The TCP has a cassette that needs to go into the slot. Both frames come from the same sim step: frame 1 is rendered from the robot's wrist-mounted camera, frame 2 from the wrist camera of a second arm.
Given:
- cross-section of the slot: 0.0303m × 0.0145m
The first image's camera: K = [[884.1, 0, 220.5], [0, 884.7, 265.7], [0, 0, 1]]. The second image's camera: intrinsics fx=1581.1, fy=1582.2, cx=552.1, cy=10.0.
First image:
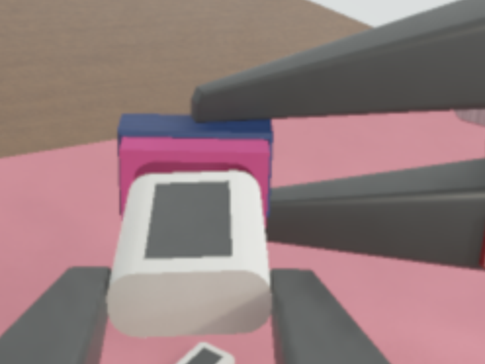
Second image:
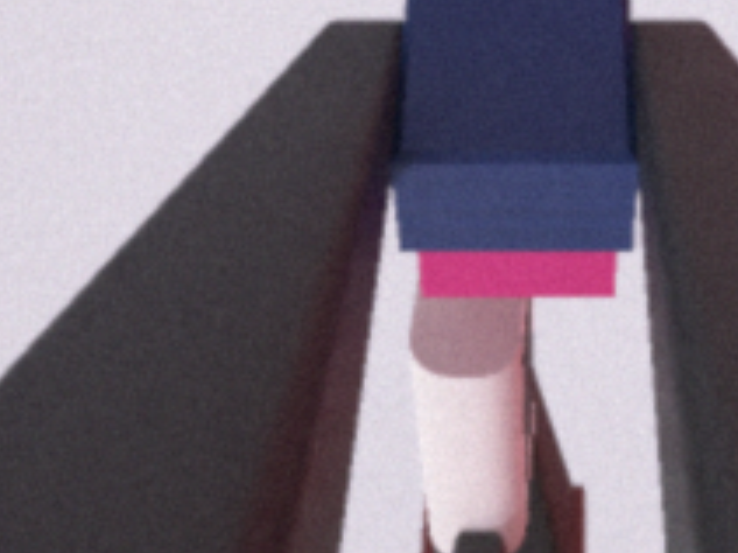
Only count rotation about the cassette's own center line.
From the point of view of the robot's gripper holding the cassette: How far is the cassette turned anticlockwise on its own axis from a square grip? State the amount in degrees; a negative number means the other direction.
3

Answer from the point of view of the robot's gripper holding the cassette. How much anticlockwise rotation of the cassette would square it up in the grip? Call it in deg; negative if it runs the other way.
-3

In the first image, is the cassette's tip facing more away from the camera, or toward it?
Away

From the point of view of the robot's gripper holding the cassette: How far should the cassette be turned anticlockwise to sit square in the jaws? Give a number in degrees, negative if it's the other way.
-3
